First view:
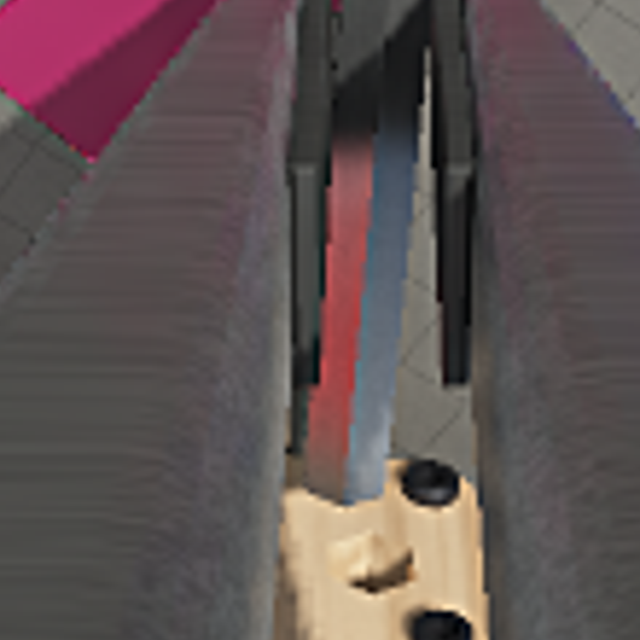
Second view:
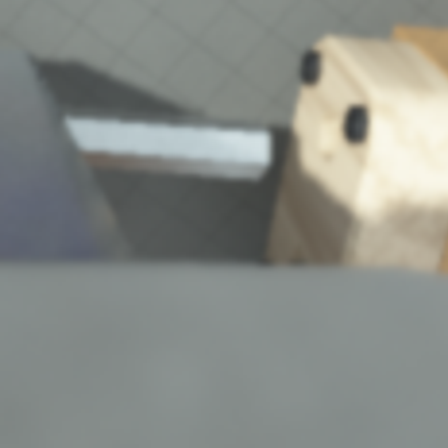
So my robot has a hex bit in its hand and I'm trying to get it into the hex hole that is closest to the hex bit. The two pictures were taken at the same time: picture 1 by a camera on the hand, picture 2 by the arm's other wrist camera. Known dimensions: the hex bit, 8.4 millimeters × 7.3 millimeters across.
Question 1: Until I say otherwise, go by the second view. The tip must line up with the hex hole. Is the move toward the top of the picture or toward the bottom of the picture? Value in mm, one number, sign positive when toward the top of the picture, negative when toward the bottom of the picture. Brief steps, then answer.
Tip at [264, 150], hex hole at [329, 133]
Gap along the axis ≈ 9.2 mm
Pushed straight in, it lands at [325, 155]
Its miss has a component of 22.2 px toward the bottom of the picture
Scale that way ≈ 6.85 px/mm
Offset = 22.2 / 6.85 = 3.2 mm
So: 3.2

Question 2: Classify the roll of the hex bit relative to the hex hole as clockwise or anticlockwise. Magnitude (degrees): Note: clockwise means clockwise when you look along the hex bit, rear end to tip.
Clockwise, 1 degree
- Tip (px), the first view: [343, 483]
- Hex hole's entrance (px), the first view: [372, 562]
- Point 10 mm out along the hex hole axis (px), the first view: [380, 474]
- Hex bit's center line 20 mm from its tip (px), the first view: [360, 294]
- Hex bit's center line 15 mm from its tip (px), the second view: [162, 142]
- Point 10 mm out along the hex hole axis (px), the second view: [262, 128]
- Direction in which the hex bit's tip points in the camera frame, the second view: [1.00, 0.08, 0.05]
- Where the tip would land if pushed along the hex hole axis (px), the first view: [336, 564]

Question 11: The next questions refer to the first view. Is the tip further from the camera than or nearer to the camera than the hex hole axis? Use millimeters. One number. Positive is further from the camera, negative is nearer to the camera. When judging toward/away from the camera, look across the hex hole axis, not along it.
-0.7

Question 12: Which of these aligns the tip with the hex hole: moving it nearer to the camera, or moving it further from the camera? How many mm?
Further, 0.7 mm
